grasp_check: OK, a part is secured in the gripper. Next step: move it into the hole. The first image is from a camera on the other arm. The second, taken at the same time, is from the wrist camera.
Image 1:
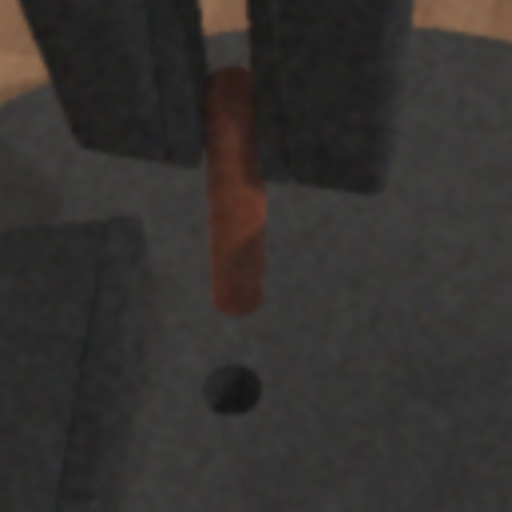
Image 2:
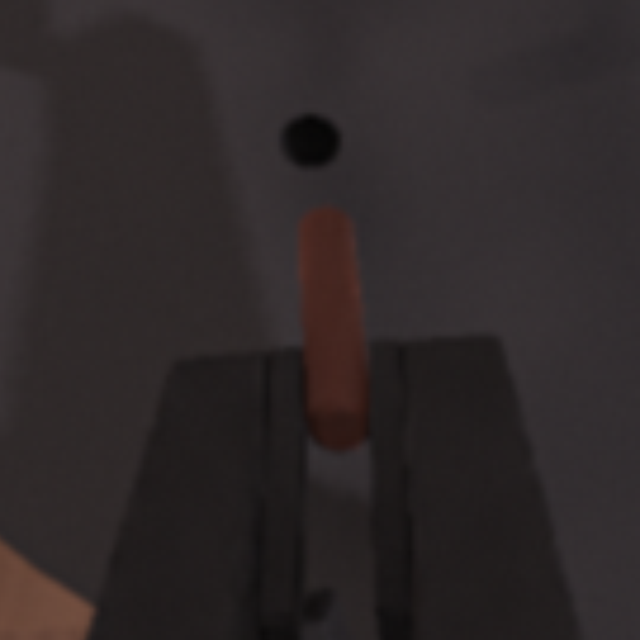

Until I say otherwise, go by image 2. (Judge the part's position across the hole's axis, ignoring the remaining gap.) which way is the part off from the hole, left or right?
right

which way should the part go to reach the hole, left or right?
left

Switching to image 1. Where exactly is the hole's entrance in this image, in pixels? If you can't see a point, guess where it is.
(232, 390)

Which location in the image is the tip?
(237, 297)

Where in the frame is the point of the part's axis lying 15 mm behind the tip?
(236, 186)

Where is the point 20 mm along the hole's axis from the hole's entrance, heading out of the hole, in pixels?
(217, 261)

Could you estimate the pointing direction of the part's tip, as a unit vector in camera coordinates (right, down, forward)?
[-0.04, 0.58, 0.82]

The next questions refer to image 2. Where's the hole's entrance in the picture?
(310, 141)

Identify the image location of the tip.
(325, 227)

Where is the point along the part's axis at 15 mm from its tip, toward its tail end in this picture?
(333, 331)

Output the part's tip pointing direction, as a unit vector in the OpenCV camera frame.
[-0.05, -0.57, 0.82]

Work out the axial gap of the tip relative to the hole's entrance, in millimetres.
15.2

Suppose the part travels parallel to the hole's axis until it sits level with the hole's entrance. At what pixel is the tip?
(326, 140)

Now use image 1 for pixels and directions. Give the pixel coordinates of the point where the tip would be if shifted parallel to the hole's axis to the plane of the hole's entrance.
(247, 392)

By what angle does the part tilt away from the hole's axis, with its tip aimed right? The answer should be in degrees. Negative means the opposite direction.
-3

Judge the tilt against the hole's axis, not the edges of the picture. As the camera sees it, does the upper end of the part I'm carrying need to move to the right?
No
